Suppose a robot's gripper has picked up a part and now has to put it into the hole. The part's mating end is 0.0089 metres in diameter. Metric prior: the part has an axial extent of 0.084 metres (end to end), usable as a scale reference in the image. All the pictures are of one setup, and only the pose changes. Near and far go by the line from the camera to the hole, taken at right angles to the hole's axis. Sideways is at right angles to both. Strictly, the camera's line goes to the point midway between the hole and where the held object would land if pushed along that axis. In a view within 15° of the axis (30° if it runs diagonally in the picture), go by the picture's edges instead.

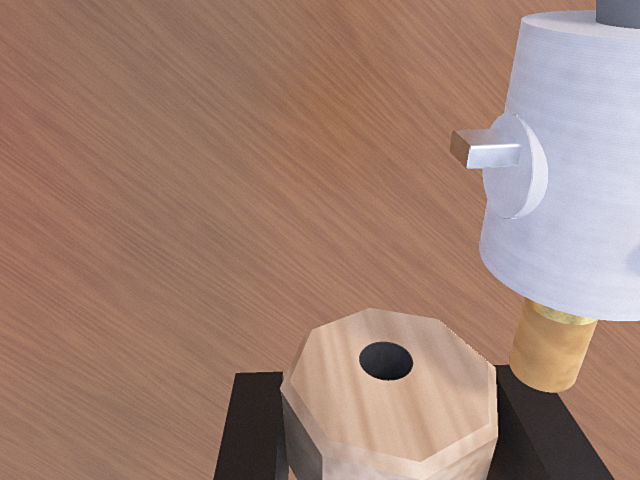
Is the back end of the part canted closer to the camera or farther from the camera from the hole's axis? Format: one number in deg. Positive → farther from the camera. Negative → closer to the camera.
0
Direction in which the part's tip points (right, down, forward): [0.01, 0.86, 0.51]

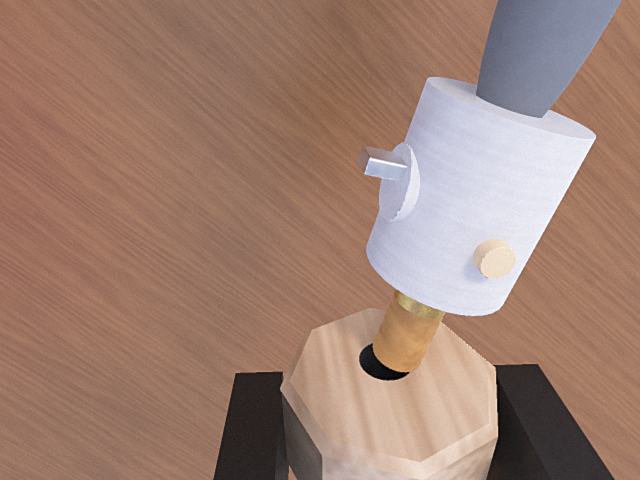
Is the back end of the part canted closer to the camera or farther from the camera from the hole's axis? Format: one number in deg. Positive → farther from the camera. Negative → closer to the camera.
+5
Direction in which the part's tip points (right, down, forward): [-0.26, 0.84, 0.47]
